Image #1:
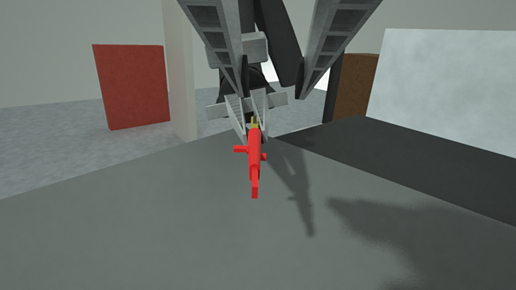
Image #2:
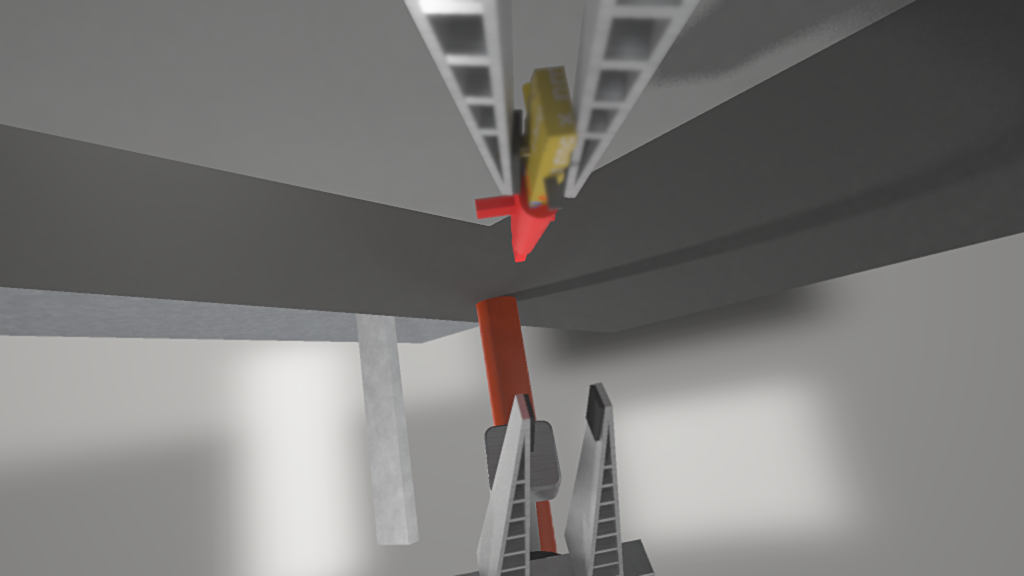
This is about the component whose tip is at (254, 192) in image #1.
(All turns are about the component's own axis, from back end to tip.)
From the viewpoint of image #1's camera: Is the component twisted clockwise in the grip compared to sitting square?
Yes
